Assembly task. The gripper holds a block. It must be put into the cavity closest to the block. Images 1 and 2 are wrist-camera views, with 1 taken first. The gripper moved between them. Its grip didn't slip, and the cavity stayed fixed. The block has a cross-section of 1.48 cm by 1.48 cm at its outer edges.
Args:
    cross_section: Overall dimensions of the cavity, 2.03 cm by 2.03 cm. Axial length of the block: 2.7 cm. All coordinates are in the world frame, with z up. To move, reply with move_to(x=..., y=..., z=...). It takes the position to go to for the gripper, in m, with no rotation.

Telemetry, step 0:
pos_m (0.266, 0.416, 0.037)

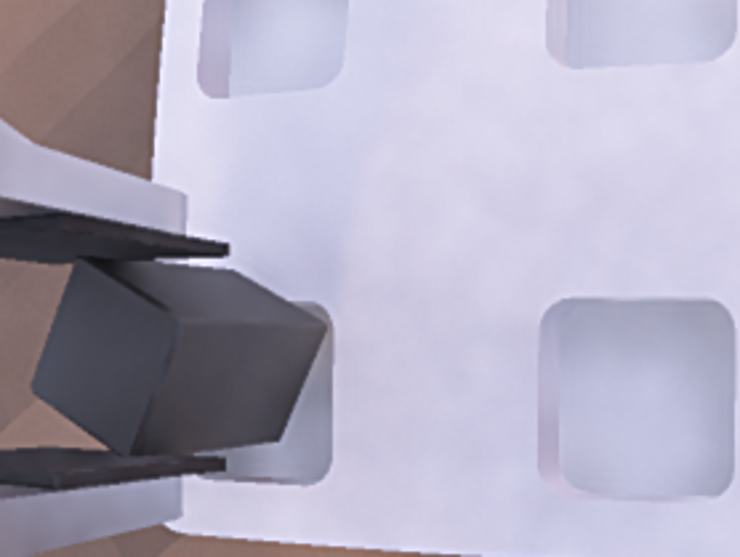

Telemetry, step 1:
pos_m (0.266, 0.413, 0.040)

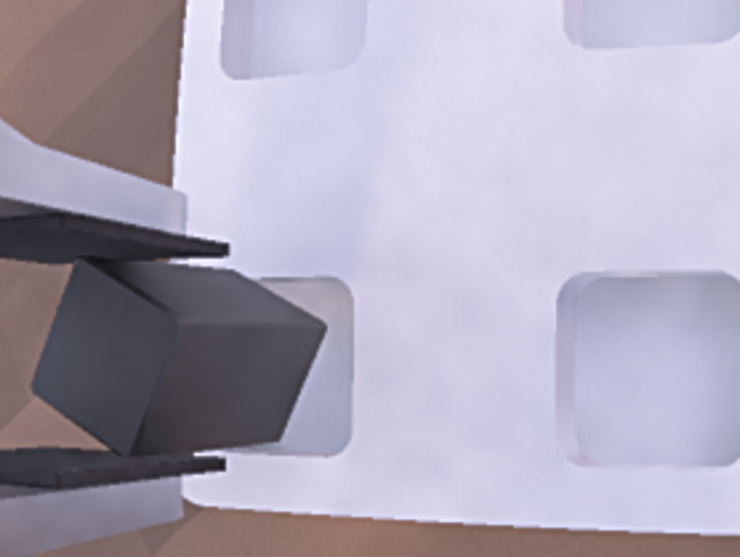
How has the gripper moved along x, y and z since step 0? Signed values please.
(0.000, -0.003, 0.003)
